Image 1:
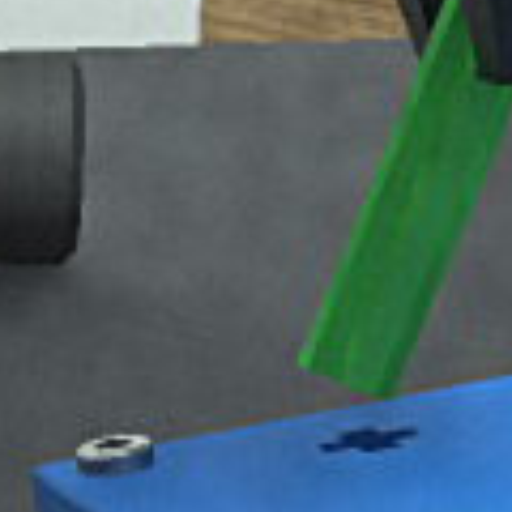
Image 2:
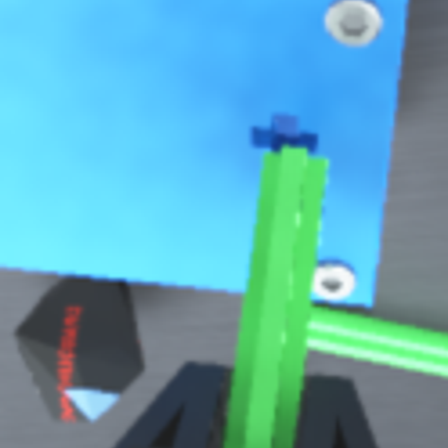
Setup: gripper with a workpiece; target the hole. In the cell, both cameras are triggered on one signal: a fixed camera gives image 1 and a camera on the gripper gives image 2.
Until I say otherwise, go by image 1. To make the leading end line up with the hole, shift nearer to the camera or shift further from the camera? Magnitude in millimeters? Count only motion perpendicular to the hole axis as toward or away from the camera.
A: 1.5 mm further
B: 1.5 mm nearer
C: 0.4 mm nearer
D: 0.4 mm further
B
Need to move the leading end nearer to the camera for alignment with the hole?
Yes
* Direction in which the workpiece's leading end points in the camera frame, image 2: [0.10, -0.95, 0.28]
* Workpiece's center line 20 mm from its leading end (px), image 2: (274, 328)
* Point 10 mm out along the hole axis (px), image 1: (355, 312)
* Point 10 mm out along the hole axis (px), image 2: (273, 196)
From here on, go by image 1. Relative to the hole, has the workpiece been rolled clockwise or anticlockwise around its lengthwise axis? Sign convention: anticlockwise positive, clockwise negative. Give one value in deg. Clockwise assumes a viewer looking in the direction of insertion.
+0.4
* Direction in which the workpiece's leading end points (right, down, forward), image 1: [-0.36, 0.91, 0.22]
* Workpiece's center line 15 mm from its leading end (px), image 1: (419, 198)
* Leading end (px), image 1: (343, 383)
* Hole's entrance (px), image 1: (369, 440)
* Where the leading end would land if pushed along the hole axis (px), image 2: (300, 135)
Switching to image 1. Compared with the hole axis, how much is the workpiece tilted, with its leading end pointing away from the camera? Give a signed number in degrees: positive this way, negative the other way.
-10.1
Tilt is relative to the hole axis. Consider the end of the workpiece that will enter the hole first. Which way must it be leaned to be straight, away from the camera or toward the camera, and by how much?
Away from the camera, 10.1°
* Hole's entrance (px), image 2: (284, 140)
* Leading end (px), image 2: (296, 158)
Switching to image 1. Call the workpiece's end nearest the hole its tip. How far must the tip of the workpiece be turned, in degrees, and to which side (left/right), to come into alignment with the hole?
28.6 degrees, right
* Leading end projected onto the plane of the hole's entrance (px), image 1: (349, 438)
